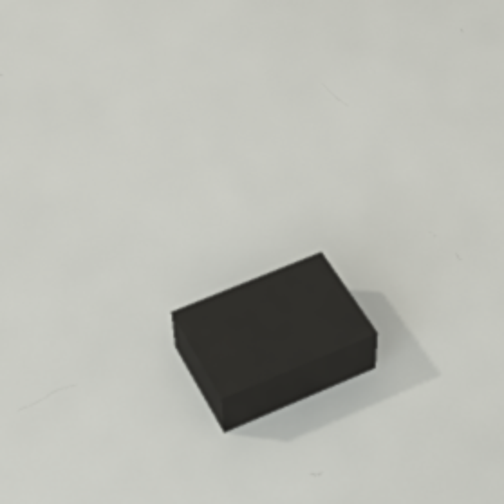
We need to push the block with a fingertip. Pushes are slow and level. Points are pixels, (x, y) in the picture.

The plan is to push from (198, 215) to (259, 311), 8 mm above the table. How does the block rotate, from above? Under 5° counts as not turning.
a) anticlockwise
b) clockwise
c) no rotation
c
